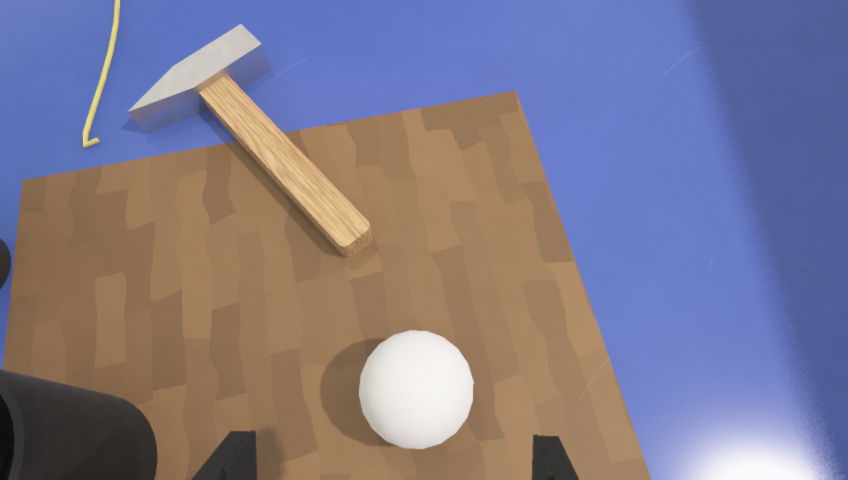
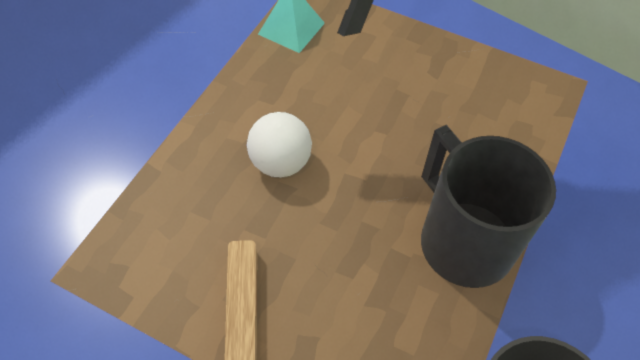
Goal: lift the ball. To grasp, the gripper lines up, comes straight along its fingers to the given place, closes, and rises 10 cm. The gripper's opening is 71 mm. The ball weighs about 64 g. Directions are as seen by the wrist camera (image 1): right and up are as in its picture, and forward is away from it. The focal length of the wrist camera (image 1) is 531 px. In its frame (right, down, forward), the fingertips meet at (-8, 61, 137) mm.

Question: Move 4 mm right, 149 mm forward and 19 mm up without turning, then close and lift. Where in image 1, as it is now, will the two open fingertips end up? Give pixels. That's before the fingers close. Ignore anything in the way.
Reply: (350, 316) and (482, 318)

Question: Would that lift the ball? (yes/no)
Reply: no

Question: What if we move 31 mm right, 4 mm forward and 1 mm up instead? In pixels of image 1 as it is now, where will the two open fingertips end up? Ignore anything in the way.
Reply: (378, 463) and (645, 467)
